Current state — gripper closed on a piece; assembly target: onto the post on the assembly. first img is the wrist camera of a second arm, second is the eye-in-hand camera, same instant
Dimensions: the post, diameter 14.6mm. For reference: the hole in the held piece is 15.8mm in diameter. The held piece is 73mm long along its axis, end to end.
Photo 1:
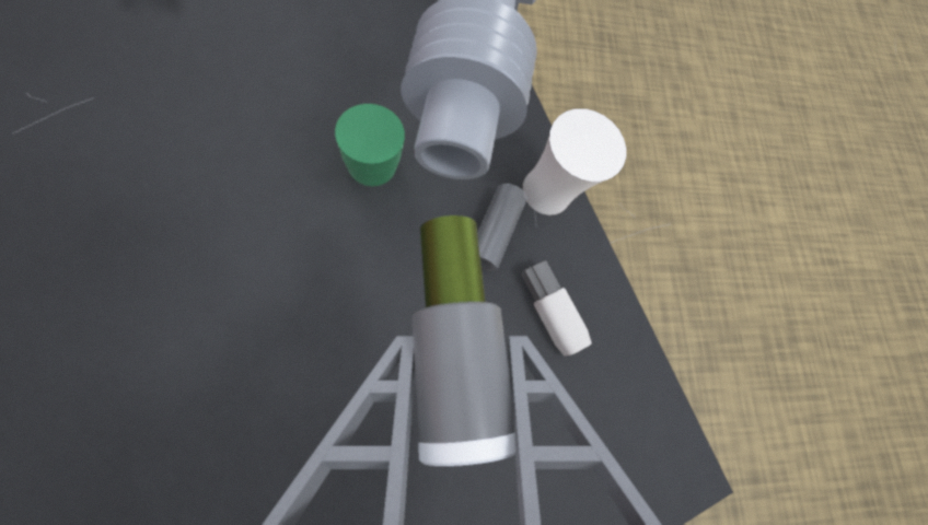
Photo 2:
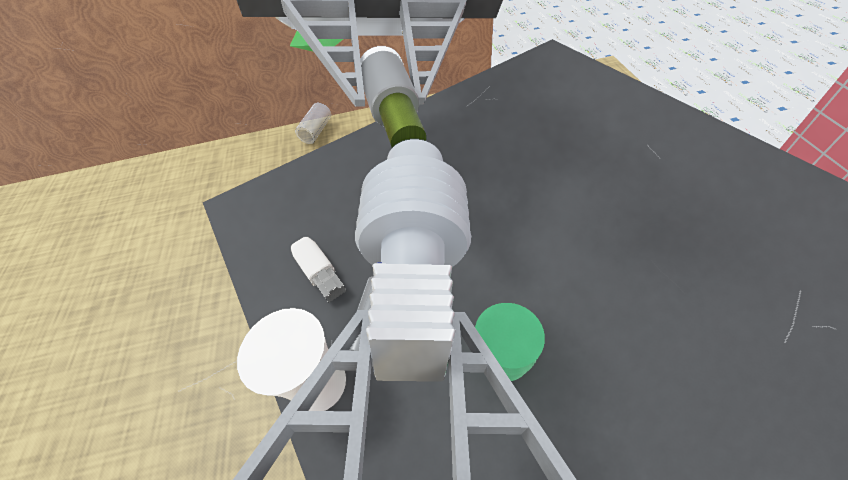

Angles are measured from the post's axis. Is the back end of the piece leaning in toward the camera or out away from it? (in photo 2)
toward

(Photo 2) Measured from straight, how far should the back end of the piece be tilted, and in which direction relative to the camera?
8°, away from the camera

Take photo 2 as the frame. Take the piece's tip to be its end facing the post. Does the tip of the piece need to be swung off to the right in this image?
No.

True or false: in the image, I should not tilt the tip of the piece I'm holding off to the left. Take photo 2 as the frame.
False

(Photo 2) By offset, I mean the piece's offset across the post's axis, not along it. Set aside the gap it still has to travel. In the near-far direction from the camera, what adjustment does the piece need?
Move it farther from the camera.

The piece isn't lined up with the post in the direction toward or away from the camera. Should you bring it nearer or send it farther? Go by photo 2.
Farther

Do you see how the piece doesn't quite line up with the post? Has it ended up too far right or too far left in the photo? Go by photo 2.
It's ended up too far left.

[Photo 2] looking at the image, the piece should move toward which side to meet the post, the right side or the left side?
the right side
